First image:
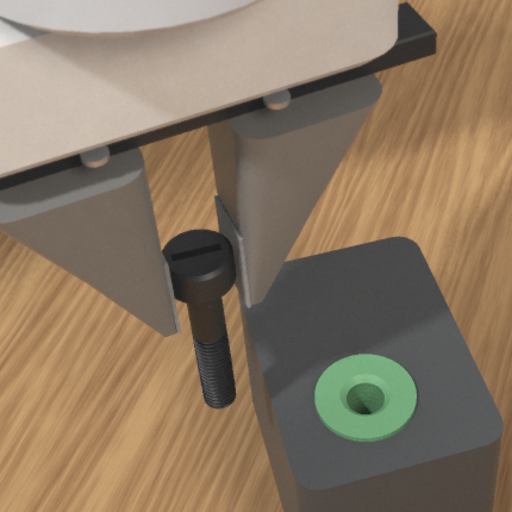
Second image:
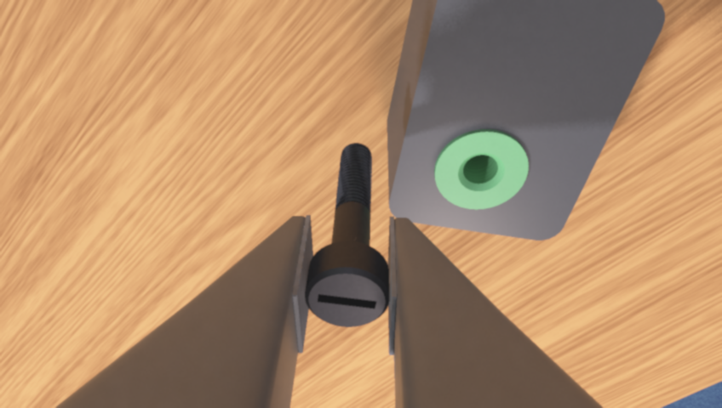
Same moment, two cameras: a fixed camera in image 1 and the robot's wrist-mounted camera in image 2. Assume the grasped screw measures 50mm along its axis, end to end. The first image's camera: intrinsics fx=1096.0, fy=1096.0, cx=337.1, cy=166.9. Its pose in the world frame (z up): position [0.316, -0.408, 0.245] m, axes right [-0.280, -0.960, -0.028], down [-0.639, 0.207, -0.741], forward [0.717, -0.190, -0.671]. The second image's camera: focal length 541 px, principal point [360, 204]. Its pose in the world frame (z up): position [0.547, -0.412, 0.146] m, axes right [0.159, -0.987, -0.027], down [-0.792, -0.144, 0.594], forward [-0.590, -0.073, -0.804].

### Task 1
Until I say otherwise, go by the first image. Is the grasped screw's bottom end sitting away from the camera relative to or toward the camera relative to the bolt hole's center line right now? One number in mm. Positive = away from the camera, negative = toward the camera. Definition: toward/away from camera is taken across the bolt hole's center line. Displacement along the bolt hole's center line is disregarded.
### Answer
-2.0

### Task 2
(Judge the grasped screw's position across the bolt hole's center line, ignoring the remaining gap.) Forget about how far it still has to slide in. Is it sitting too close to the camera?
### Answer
Yes

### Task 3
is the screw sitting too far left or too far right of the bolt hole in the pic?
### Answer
too far left

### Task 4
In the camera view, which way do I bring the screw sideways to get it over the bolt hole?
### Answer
To the right

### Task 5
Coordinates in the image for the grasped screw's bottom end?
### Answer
[220, 396]

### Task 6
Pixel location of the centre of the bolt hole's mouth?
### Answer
[365, 394]

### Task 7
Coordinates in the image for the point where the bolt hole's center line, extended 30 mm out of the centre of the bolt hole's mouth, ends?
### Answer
[364, 315]

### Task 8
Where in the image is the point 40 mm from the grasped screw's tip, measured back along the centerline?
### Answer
[201, 283]

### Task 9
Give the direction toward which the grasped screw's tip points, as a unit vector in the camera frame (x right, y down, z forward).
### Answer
[0.03, 0.74, 0.67]

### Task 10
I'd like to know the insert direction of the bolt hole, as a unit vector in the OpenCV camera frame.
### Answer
[0.03, 0.74, 0.67]

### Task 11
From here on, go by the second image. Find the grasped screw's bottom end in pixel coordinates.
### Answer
[356, 155]

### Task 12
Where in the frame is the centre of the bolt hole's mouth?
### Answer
[481, 172]

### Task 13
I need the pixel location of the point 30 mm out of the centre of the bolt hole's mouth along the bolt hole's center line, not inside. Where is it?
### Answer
[501, 244]

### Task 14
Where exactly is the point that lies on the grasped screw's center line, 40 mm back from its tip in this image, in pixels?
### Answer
[349, 264]

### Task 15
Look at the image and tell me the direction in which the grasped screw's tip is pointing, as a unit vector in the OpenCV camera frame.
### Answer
[0.03, -0.59, 0.80]

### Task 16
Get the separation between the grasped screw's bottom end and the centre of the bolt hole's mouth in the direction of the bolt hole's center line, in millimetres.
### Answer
8.1 mm

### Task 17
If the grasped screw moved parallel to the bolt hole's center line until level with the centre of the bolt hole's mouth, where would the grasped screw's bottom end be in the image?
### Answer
[357, 139]

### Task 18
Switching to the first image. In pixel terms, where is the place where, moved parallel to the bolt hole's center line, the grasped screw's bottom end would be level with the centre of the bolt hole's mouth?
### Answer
[223, 416]
